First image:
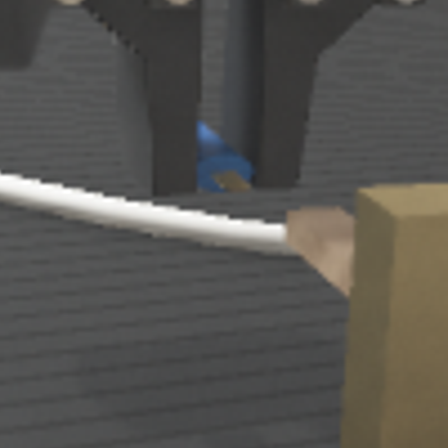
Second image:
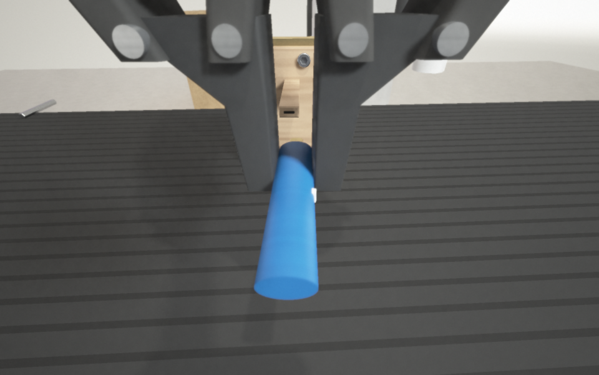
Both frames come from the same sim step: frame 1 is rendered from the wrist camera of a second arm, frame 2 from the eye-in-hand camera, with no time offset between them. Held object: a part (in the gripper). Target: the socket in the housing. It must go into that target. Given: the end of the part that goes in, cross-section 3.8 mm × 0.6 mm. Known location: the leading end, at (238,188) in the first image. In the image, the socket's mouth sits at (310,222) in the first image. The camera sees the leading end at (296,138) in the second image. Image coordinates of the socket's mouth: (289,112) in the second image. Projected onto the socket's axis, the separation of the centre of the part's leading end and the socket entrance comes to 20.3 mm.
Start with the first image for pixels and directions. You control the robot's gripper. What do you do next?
Move the part 3.1 mm to the right and 0.8 mm toward the top of the picture. Then slide it straight in.
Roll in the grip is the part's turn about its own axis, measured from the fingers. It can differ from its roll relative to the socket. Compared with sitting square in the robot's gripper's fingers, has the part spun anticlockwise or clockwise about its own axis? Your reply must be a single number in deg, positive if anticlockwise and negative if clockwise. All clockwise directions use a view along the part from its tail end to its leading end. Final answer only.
0
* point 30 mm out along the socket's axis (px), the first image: (237,162)
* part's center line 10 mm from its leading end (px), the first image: (217,169)
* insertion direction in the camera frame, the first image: [0.43, 0.20, -0.88]
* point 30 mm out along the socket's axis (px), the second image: (284,150)
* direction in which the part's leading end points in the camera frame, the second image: [0.02, -0.58, 0.81]
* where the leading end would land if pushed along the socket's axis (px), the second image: (297,115)
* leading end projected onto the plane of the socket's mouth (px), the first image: (288,231)
